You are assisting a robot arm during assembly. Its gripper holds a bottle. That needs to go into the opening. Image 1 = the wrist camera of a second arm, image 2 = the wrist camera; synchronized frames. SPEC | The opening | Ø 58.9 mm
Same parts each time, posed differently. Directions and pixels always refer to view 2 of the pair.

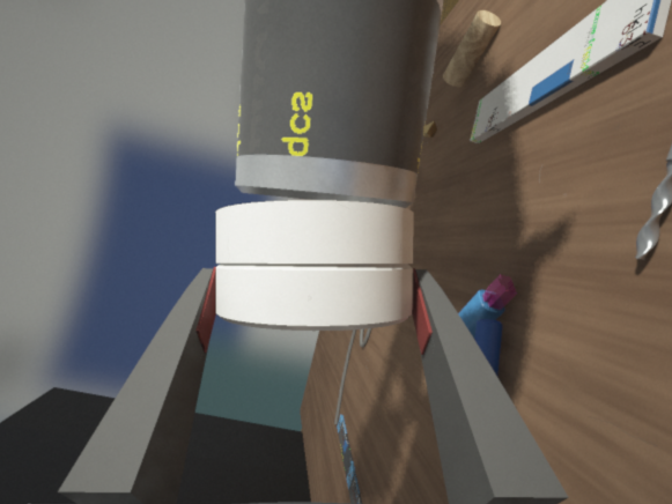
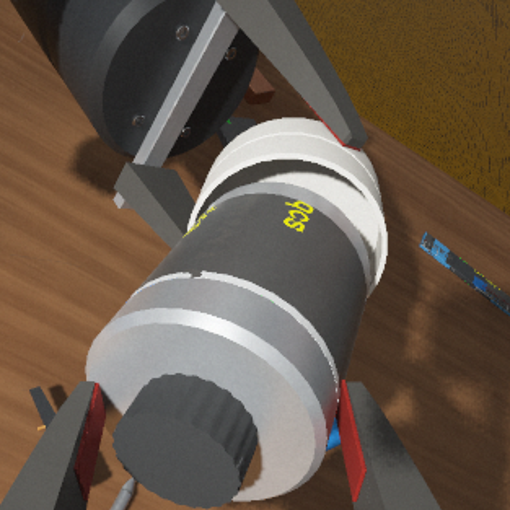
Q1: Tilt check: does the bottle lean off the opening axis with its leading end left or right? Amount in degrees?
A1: right, 11°
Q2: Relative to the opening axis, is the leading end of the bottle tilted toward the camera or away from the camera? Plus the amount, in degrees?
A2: 0°
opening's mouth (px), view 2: (283, 255)

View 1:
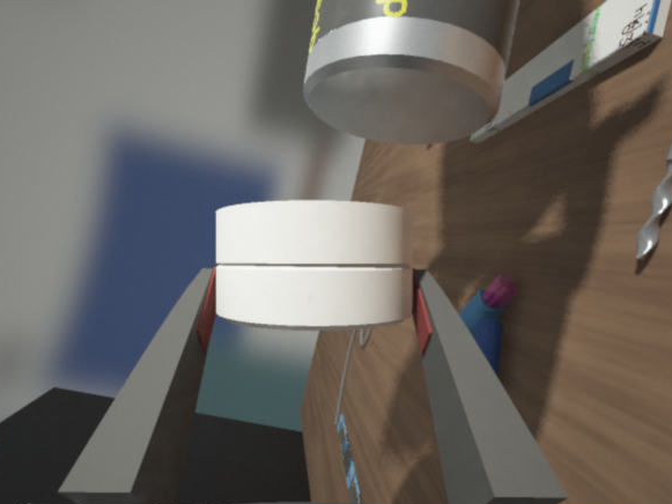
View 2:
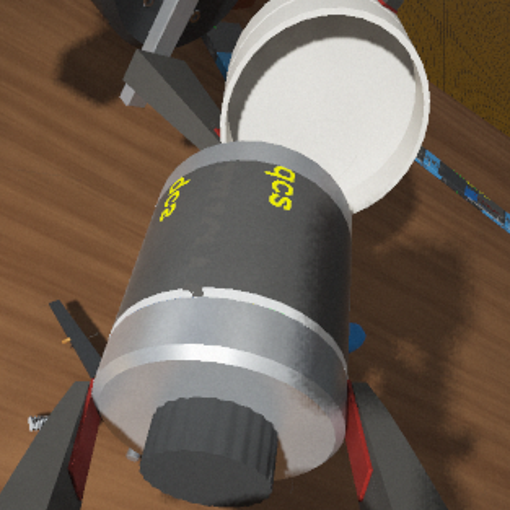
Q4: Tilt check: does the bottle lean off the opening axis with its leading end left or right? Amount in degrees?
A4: right, 6°
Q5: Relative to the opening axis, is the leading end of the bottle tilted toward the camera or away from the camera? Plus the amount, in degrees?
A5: toward, 7°
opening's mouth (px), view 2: (321, 130)

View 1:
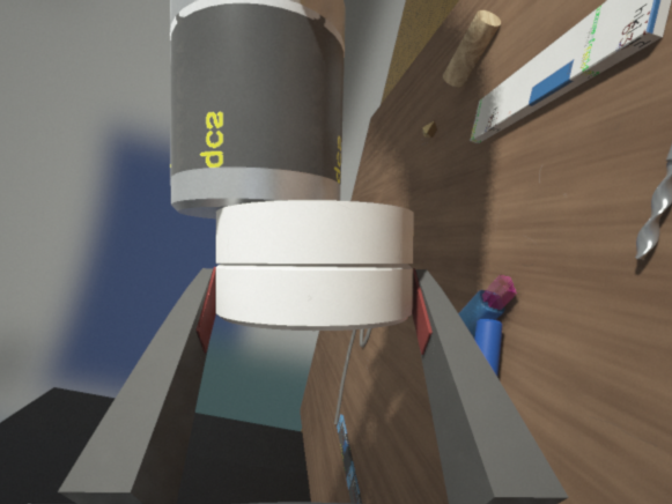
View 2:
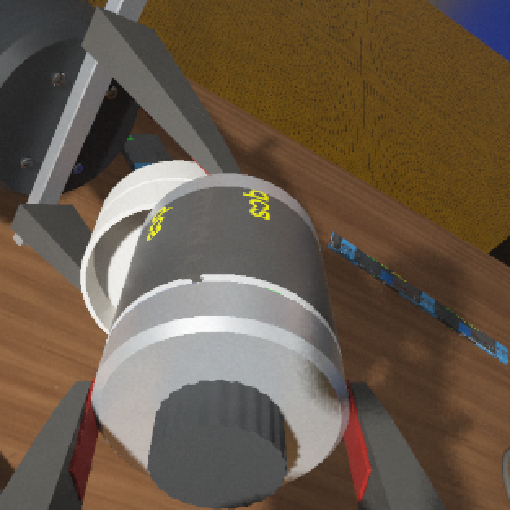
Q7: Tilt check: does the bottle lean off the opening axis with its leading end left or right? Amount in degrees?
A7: right, 2°
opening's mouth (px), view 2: (176, 292)
